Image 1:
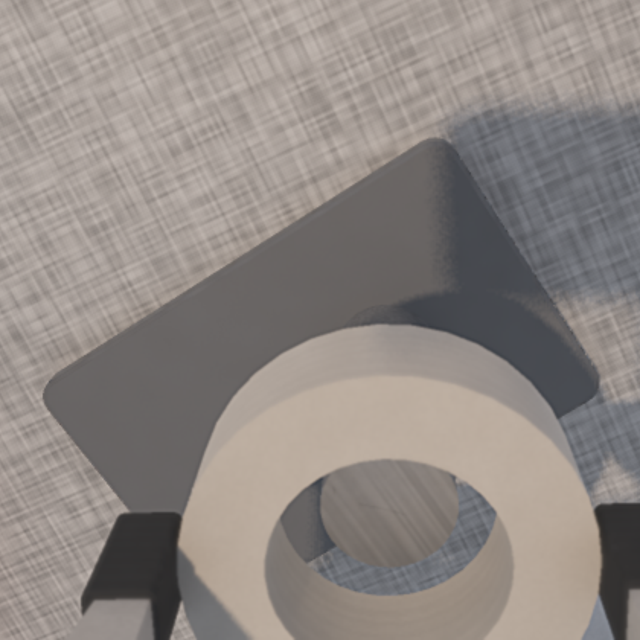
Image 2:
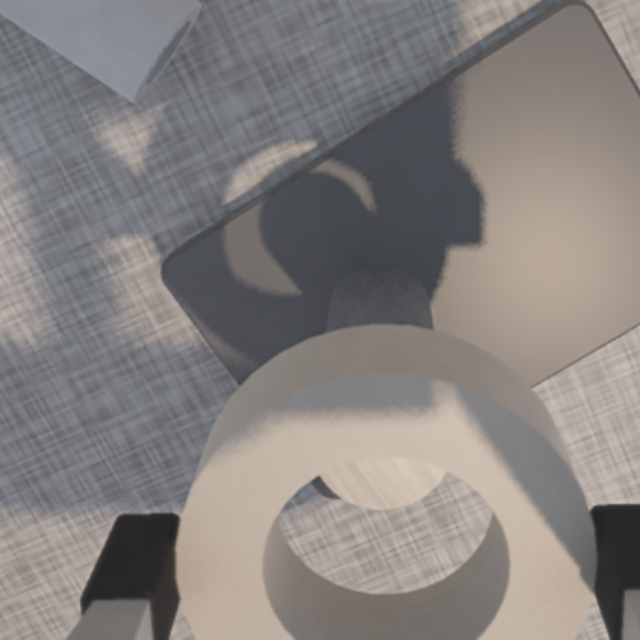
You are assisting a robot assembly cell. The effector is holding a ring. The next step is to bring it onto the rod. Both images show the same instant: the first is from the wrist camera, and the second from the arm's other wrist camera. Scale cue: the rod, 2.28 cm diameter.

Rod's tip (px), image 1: (389, 506)
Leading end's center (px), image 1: (388, 499)
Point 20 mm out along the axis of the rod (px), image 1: (391, 579)
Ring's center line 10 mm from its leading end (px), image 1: (388, 535)
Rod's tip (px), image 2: (382, 447)
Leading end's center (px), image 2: (384, 498)
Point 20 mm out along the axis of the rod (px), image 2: (383, 512)
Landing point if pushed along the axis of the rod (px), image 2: (384, 476)
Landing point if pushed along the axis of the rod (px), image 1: (387, 477)
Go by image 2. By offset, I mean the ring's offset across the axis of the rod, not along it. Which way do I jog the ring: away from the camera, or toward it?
toward
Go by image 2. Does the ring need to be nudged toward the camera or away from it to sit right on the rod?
Toward it
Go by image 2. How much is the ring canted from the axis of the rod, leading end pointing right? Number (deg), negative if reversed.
0
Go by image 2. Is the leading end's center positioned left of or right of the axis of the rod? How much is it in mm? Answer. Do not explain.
Right, 0.3 mm
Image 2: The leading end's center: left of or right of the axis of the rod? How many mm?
Right, 0.3 mm
